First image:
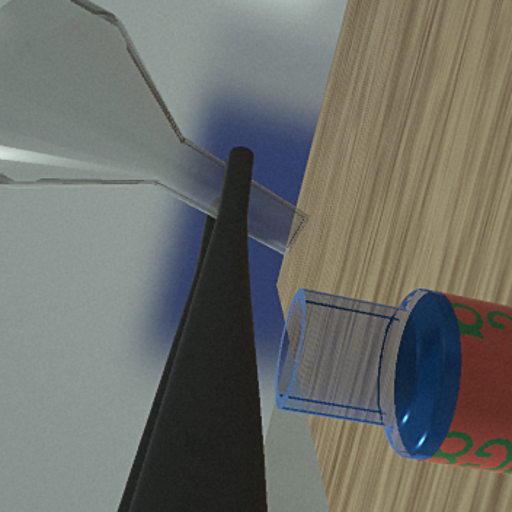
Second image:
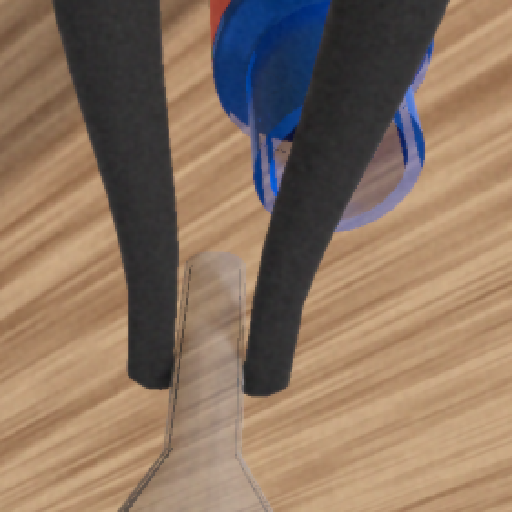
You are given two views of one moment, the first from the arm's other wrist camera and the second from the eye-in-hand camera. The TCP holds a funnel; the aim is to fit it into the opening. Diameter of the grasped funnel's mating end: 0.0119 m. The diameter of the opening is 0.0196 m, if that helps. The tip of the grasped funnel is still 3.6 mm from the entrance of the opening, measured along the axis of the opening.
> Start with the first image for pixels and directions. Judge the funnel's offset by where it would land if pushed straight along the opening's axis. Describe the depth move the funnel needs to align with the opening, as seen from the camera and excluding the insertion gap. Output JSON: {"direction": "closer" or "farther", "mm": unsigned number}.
{"direction": "farther", "mm": 5}

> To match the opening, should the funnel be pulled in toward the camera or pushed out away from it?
Pushed out

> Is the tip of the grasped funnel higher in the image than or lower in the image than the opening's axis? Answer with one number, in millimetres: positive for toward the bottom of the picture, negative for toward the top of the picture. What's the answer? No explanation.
-22

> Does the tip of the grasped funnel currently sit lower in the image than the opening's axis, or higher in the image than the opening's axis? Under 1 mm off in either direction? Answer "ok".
Higher

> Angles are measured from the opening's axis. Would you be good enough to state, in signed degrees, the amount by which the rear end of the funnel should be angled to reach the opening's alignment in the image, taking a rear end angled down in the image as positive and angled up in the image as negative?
+19°

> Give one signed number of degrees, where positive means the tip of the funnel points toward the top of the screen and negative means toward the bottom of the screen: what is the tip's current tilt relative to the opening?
-19

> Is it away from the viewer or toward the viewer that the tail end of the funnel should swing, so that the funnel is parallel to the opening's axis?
Toward

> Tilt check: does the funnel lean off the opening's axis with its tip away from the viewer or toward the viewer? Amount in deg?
Toward, 8 degrees
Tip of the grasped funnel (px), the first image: (298, 235)
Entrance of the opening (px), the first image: (289, 346)
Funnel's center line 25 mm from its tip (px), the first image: (194, 175)
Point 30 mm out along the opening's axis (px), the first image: (142, 319)
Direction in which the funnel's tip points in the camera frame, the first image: [0.87, 0.50, -0.05]
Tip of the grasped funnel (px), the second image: (215, 266)
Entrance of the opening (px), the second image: (337, 167)
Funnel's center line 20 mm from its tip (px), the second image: (207, 385)
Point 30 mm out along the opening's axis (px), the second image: (360, 315)
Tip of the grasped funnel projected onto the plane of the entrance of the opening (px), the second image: (214, 250)
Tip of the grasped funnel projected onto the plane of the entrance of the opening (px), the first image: (315, 239)
